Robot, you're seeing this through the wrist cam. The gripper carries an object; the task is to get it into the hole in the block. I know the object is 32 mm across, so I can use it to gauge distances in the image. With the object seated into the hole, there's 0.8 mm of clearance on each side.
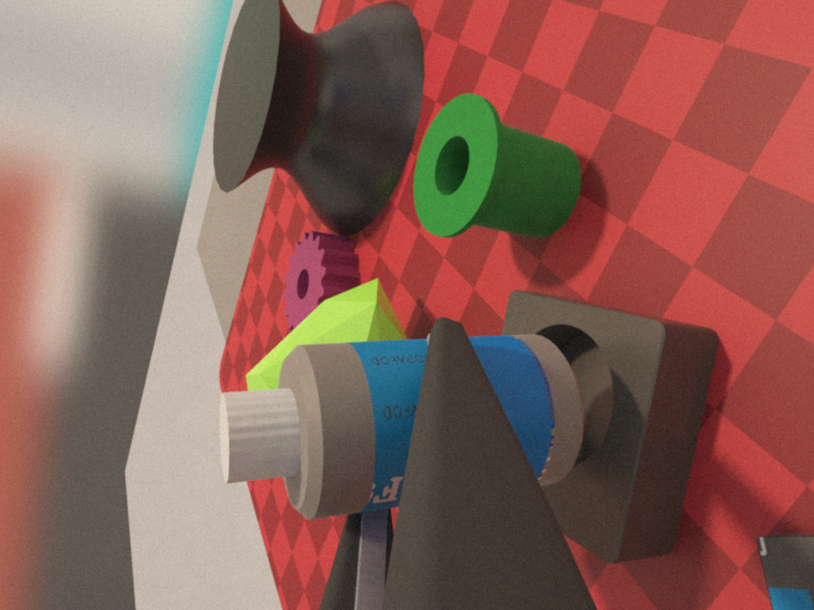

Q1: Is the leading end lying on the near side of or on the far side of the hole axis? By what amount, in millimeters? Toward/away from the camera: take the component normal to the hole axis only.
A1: Near side, 7 mm
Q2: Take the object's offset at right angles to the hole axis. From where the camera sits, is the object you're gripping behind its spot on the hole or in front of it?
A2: In front
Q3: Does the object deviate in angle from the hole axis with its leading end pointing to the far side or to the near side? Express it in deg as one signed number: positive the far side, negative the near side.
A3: -10
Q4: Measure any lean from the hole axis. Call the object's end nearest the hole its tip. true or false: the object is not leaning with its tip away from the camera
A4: true
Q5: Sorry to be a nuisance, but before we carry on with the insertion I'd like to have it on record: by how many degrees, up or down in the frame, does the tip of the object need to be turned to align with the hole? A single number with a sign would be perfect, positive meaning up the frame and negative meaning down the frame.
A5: -6°
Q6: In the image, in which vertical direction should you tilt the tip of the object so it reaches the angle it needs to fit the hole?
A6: Down
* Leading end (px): (543, 407)
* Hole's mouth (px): (556, 394)
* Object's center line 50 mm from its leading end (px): (318, 428)
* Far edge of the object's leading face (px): (510, 404)
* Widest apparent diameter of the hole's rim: 143 px
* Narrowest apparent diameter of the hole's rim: 102 px
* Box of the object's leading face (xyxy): [510, 343, 584, 473]
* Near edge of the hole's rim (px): (613, 396)
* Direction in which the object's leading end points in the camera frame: [0.93, -0.02, 0.37]
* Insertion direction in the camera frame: [0.85, 0.10, 0.51]
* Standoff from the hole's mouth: 11 mm
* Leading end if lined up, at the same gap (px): (522, 393)
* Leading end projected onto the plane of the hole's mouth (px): (579, 408)
